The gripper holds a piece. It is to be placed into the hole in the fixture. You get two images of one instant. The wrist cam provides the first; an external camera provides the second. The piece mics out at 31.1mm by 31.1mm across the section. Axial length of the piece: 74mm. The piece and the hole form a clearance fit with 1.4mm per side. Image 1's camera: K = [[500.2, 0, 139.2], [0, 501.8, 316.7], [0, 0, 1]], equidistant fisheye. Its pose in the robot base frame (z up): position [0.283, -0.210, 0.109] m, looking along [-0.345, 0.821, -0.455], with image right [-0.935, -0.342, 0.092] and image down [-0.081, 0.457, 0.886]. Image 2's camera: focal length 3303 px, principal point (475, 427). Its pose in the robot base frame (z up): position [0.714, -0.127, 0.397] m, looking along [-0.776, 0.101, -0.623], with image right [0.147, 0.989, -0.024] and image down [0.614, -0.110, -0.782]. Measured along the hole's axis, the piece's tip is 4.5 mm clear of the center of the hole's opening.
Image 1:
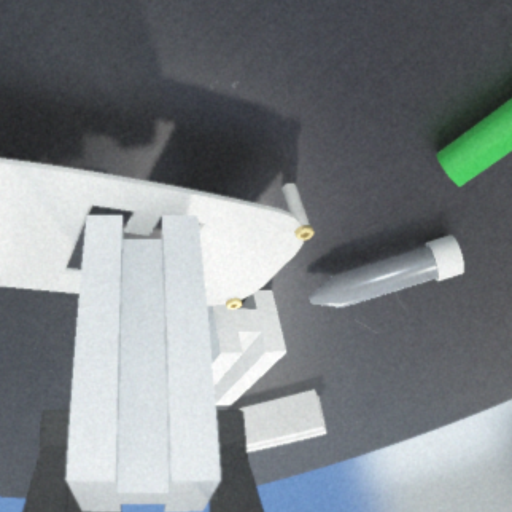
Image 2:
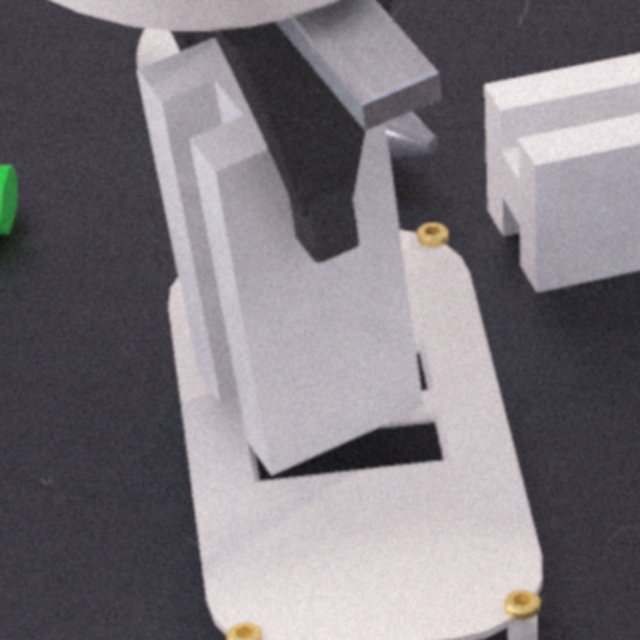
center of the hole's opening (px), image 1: (129, 249)
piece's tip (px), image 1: (142, 251)
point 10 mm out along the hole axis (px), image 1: (132, 276)
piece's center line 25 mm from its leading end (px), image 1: (142, 321)
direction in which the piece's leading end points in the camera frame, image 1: [0.00, -0.83, 0.56]
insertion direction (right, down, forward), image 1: [-0.09, -0.89, 0.46]
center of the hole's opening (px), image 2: (341, 410)
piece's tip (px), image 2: (309, 389)
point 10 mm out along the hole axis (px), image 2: (338, 367)
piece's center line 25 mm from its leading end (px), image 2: (293, 292)
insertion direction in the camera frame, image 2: [0.02, 0.78, 0.62]
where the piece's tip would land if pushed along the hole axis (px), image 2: (311, 408)
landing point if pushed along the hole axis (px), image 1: (140, 239)
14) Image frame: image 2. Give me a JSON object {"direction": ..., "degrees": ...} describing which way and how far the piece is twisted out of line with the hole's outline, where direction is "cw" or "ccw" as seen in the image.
{"direction": "ccw", "degrees": 20}
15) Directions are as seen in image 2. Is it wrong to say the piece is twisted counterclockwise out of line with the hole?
No
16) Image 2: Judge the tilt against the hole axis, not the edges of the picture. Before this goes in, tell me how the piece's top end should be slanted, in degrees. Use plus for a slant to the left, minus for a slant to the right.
-4°
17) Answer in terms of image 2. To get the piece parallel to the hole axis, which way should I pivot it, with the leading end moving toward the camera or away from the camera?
toward
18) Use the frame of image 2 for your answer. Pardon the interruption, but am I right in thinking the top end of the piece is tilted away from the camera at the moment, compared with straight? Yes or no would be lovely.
No
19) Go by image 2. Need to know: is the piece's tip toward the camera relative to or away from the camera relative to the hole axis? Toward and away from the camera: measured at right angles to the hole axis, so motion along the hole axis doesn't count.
away
